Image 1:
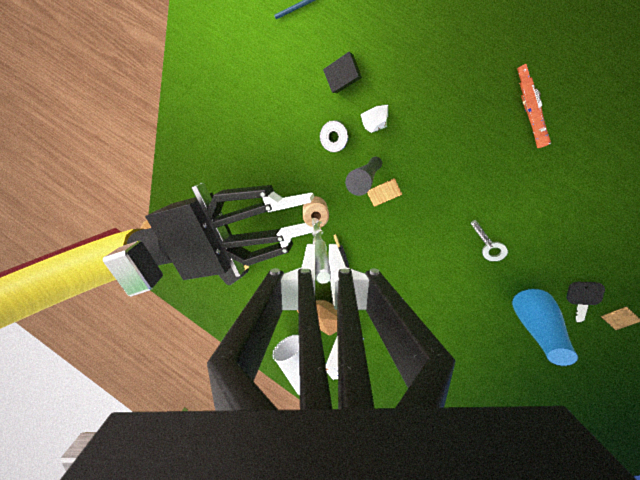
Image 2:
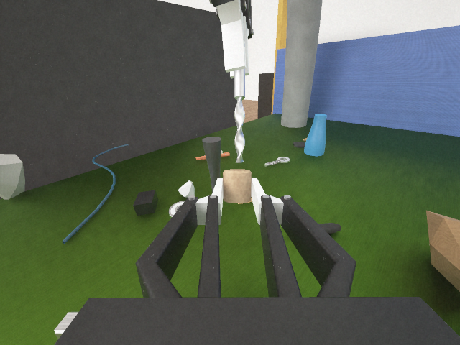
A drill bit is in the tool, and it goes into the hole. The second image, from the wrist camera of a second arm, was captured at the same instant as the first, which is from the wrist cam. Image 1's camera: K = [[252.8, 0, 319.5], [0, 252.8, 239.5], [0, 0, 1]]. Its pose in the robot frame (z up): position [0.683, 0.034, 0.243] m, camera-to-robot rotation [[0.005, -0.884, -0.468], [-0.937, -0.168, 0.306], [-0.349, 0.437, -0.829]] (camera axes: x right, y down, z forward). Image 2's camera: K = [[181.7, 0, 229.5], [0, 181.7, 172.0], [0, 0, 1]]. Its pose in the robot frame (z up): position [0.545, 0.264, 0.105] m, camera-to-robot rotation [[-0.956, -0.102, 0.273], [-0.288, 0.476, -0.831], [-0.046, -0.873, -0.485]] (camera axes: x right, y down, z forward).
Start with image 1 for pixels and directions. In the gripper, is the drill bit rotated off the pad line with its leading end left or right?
left
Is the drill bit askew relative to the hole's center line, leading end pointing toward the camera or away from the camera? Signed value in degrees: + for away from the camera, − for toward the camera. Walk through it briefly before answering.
Leading end at (316, 221)
50 mm back along its center line: (319, 241)
If it were straight, that would be at (319, 241)
The difference has a component of 0.0 px toward the camera
At about 1.14 px/mm, that's 0.0 / 1.14 = 0.0 mm
Its back end leans asin(0.0 / 50) = 0° that way
Answer: 0
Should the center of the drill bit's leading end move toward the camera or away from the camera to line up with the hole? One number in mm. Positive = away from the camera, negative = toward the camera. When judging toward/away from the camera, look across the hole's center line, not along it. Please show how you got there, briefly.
Image 1: leading end at (316, 221), hole at (316, 216)
Image 2: leading end at (239, 162), hole at (236, 170)
Let g be the gap along the axis, d the offset away from image 1's camera, and s the offset to the right in image 1
s ≈ 0.0 mm
In image 1 it looks 4.8 mm out along the axis: 0.31 g + 0.95 d = 4.8
In image 2 it looks 7.1 mm out along the axis: 1.0 g - 0.01 d + 0.08 s = 7.1
Solving: g = 7.1 mm, d = 2.7 mm
Answer: -2.7
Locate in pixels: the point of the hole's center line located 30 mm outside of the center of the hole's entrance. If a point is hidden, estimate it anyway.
(317, 226)
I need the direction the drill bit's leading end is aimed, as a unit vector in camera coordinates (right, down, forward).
[-0.05, -0.39, 0.92]
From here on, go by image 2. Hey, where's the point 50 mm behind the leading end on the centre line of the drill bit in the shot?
(239, 107)
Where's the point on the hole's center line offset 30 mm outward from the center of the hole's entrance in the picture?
(236, 137)
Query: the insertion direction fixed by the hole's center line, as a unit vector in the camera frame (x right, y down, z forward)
[0.01, 1.00, 0.09]
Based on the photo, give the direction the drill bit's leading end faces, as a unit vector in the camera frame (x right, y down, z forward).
[0.01, 1.00, 0.09]
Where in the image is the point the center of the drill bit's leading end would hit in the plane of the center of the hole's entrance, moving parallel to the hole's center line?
(239, 170)
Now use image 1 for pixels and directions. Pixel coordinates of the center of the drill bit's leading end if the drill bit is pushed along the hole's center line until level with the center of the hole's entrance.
(316, 218)
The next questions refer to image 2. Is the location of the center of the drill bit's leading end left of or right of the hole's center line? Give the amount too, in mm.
right, 2.7 mm
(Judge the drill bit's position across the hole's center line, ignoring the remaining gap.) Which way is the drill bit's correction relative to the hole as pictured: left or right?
Left
